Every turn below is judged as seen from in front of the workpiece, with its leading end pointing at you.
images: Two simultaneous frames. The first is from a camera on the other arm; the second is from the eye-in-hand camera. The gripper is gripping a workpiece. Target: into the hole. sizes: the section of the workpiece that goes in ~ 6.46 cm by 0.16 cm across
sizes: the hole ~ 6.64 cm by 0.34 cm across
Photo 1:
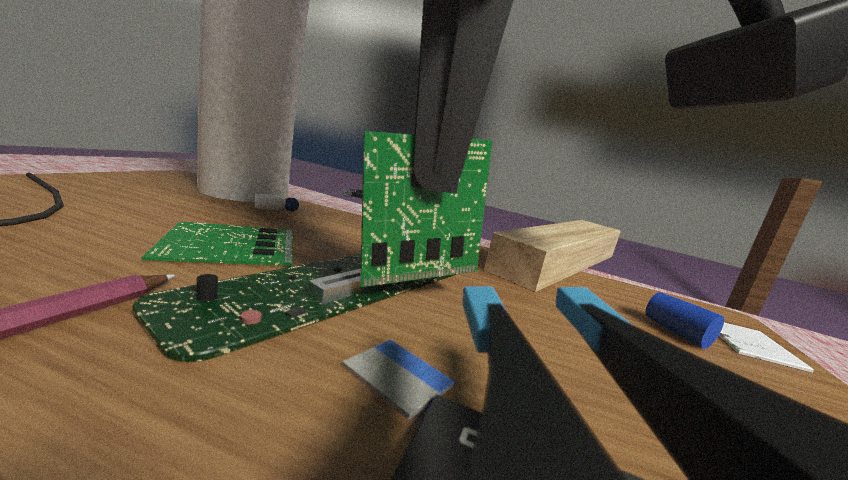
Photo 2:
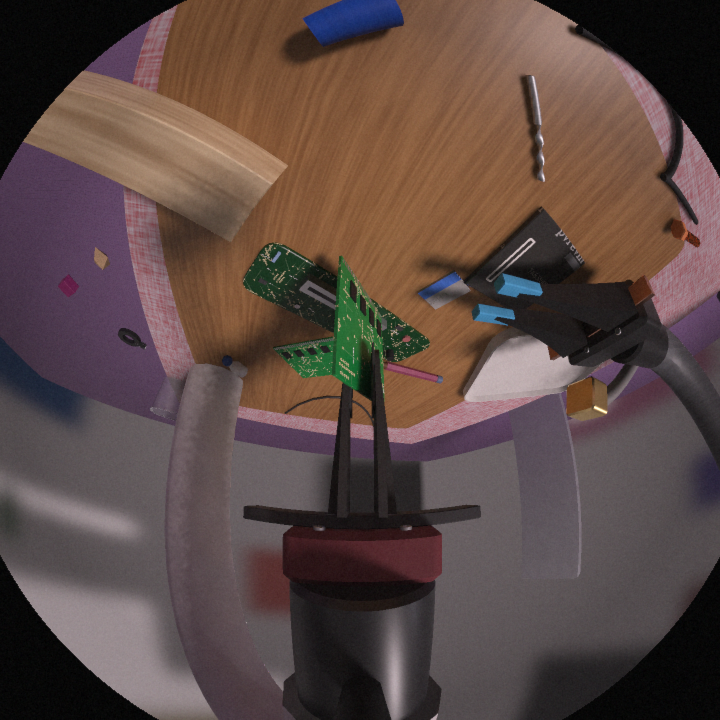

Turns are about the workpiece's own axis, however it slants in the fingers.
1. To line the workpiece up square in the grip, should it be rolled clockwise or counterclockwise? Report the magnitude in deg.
23 degrees counterclockwise
